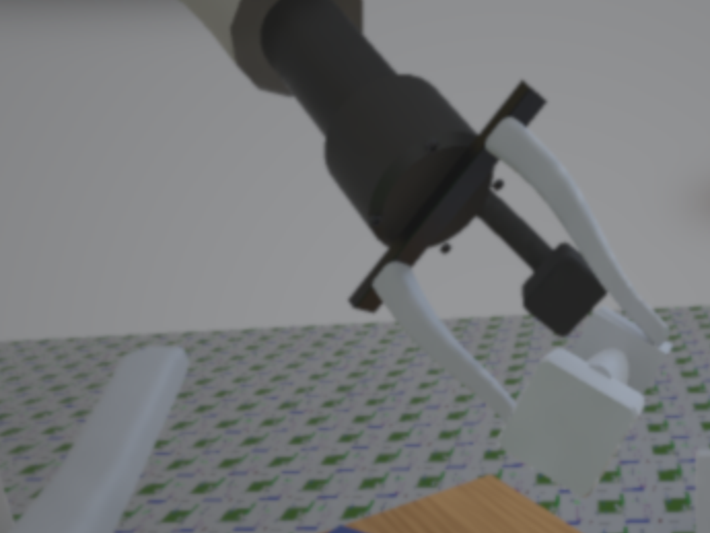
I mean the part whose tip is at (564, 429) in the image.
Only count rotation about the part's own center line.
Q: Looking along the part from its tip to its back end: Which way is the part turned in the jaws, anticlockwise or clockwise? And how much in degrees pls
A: anticlockwise, 15°
